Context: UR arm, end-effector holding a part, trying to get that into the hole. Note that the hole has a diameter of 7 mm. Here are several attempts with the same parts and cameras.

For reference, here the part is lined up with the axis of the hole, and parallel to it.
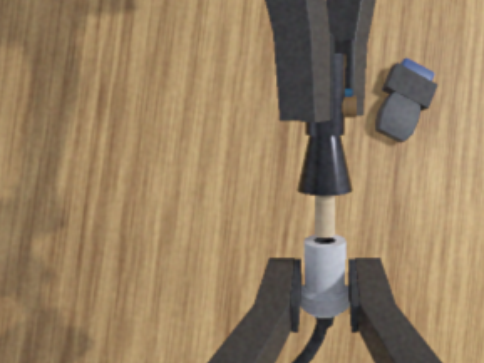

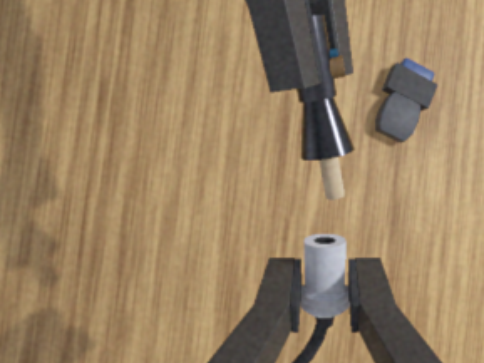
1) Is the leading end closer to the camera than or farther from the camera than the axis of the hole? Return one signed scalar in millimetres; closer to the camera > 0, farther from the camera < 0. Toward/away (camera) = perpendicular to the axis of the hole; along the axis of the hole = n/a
-6.5

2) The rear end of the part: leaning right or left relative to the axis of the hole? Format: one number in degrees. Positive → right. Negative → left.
-10

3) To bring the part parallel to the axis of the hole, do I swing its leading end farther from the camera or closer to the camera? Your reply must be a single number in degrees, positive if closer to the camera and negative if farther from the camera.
4
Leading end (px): [335, 196]
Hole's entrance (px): [324, 240]

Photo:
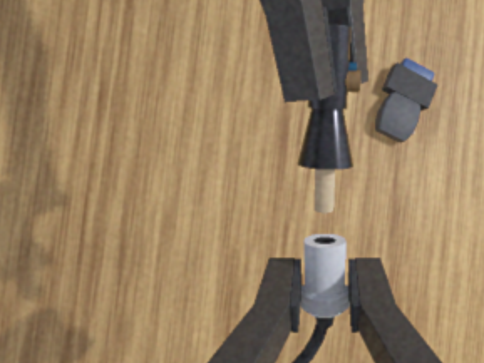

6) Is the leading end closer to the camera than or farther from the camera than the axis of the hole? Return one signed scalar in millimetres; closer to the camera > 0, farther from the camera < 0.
-1.3

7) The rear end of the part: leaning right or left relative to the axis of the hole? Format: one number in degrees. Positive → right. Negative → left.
2

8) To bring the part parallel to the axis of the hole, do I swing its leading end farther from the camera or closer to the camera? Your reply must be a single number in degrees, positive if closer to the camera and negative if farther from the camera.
1
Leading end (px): [323, 210]
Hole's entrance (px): [324, 240]

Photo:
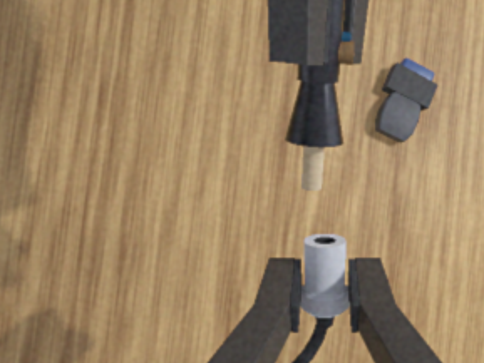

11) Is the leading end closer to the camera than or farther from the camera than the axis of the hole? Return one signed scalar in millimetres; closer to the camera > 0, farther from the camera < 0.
1.6

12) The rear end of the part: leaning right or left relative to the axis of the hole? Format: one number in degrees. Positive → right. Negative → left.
4

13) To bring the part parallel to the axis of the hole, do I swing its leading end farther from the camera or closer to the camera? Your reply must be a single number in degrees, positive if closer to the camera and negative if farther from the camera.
6
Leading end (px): [311, 187]
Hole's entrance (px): [324, 240]

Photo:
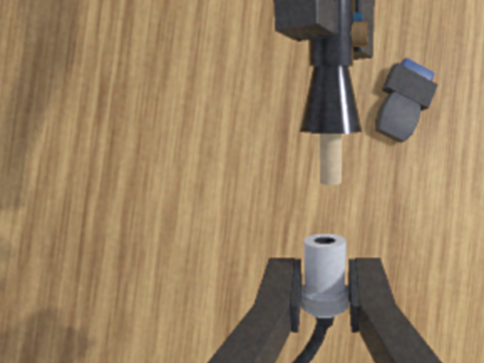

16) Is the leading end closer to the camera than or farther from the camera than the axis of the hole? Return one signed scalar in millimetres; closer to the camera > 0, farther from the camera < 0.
10.4

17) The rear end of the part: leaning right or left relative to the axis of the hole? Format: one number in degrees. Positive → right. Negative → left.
0

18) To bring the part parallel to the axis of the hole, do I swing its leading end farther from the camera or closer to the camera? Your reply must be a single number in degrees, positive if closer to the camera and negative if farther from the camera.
0
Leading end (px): [330, 182]
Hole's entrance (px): [324, 240]

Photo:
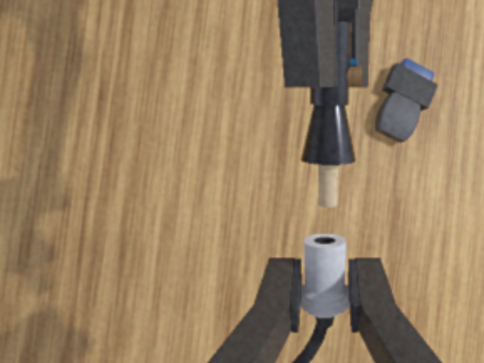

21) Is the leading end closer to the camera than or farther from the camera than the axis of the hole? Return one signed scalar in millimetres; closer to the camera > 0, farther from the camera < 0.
-3.9

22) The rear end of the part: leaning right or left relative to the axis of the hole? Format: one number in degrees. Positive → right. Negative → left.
1

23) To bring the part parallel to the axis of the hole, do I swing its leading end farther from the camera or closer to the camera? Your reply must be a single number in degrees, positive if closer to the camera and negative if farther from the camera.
2
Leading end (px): [327, 204]
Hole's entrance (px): [324, 240]

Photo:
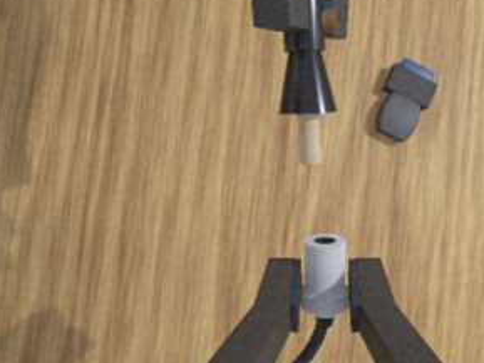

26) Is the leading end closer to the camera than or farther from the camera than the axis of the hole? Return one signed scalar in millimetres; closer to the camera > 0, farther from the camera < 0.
2.2

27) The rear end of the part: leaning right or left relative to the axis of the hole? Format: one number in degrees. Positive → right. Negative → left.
-2

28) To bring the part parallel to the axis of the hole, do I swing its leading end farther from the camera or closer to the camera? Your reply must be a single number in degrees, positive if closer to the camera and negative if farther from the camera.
-1
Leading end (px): [310, 162]
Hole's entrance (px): [324, 240]

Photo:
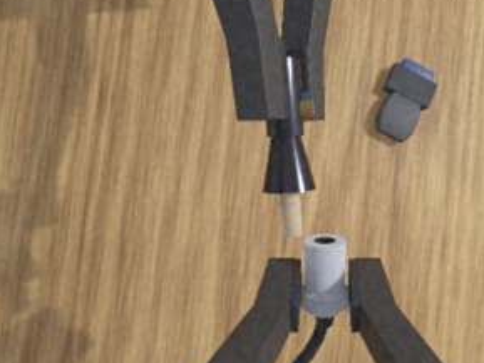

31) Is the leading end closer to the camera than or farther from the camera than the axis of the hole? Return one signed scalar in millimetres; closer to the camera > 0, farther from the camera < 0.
-2.0

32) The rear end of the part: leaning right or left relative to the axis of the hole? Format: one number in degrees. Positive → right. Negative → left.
-3

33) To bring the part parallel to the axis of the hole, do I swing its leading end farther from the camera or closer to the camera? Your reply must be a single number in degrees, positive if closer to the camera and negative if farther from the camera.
-7
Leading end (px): [292, 235]
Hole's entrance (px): [324, 240]
